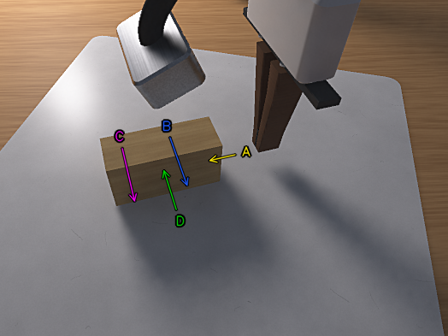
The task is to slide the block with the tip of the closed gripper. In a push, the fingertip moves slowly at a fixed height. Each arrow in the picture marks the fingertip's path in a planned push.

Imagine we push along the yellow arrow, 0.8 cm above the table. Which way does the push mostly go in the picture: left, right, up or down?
left

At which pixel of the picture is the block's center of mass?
[162, 160]

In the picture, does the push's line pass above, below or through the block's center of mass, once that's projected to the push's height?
Through it

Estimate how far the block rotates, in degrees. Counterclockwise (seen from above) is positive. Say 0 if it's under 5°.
0
